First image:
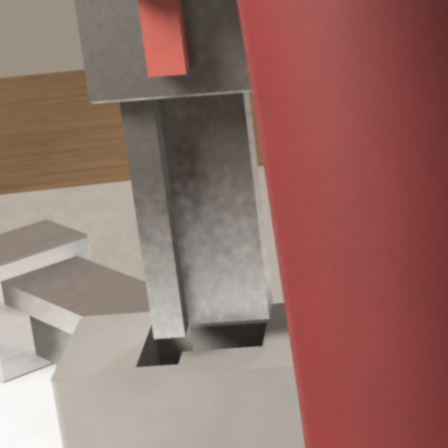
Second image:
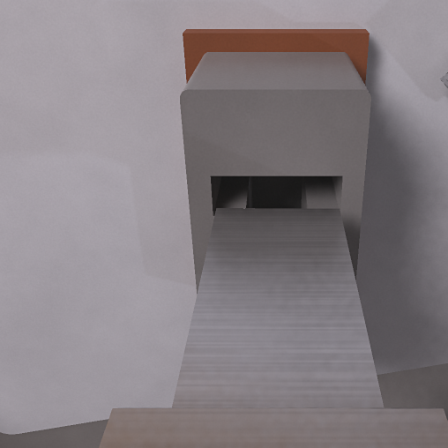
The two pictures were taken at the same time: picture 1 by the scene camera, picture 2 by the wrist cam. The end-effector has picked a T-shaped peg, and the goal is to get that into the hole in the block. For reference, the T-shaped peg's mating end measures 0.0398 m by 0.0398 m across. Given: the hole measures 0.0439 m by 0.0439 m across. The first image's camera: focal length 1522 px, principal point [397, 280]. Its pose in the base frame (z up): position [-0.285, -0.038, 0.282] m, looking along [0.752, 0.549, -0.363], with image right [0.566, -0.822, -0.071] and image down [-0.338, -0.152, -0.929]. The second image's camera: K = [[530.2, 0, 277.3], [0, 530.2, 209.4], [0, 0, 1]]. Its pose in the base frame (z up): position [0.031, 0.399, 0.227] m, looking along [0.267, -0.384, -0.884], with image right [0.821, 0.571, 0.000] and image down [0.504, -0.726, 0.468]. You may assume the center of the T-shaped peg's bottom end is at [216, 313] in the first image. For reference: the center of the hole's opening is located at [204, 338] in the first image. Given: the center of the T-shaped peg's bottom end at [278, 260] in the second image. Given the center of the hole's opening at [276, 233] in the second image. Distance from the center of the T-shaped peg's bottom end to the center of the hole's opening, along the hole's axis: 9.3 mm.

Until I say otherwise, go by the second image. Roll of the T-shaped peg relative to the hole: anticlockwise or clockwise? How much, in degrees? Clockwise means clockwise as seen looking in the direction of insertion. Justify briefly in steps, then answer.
Across its tip, its midline runs from [219, 260] to [336, 260]
Matched to the hole, that would run from [219, 260] to [336, 260]
So it's rolled about 0°
So: 0°
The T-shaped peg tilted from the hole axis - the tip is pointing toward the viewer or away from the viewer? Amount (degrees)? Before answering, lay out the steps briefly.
If it were straight, the T-shaped peg would be seen about 33° from end-on
It's seen about 33° from end-on
Its back end leans 33 - 33 = 0°
So: 0°
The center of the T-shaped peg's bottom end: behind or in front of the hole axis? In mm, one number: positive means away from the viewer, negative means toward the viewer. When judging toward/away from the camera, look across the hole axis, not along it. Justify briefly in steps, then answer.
The second image: tip at [278, 260], hole at [276, 233]
The first image: tip at [216, 313], hole at [204, 338]
Let g be the gap along the axis, d the offset away from the second image's camera, and s the offset to the right in the second image
s ≈ 0.5 mm
In the second image it looks 9.3 mm out along the axis: 0.51 g + 0.86 d = 9.3
In the first image it looks 8.4 mm out along the axis: 0.92 g - 0.06 d + 0.38 s = 8.4
Solving: g = 9.3 mm, d = 5.3 mm
So: 5.3
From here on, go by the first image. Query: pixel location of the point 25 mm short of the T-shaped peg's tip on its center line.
[208, 248]
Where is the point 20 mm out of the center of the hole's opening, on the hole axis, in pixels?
[198, 287]
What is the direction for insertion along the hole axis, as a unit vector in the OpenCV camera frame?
[0.07, 0.93, 0.36]
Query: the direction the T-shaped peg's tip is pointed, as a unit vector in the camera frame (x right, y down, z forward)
[0.08, 0.93, 0.36]
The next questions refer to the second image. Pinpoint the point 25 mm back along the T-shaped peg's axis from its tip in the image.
[277, 306]
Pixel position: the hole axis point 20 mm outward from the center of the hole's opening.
[276, 264]
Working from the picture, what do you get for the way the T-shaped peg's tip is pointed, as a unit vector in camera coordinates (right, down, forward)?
[0.00, -0.46, 0.89]
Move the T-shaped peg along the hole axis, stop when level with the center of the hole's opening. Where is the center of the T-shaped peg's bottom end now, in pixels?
[278, 245]
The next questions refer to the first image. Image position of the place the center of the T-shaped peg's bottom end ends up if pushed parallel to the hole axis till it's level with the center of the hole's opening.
[219, 336]
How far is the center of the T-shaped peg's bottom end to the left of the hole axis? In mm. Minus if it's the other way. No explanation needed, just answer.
-5.3
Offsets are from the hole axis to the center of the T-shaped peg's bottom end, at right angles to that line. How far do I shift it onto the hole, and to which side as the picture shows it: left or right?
5.3 mm to the left
